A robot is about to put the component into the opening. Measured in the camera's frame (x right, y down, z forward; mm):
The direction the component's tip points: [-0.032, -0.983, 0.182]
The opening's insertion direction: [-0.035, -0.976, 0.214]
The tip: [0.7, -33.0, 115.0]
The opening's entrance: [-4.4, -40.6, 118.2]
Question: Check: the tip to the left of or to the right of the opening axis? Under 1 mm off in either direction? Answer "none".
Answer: right

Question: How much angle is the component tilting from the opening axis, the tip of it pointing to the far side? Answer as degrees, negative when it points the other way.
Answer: -2

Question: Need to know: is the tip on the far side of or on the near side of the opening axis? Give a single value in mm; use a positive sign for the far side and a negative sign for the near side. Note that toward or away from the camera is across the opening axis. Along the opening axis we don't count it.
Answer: -1.5
